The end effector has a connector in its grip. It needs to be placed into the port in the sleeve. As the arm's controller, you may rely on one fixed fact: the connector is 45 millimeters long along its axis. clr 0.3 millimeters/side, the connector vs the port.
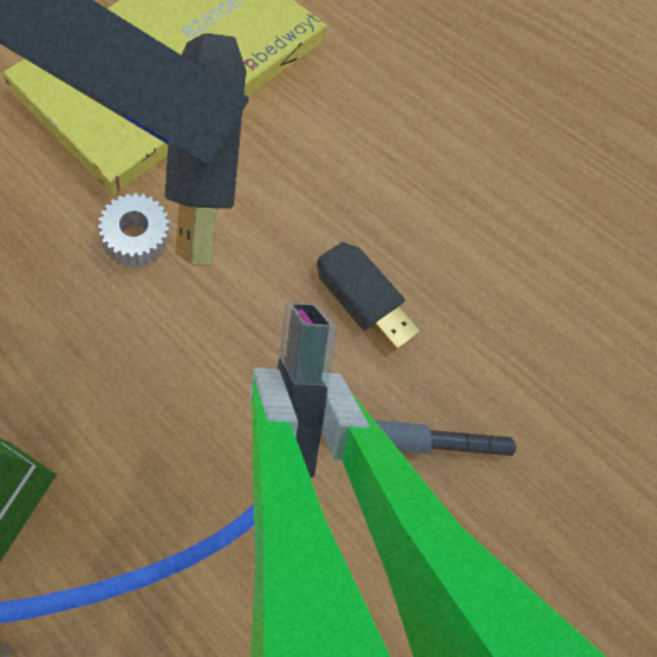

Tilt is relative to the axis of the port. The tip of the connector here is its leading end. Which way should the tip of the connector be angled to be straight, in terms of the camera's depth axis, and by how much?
Away from the camera, 4°
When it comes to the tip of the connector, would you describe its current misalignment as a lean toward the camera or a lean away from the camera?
Toward
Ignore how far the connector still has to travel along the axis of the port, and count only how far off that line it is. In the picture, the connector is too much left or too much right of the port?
Too much left
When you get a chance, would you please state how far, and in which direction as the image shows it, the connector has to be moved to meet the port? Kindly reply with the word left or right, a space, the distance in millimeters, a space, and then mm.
right 26 mm
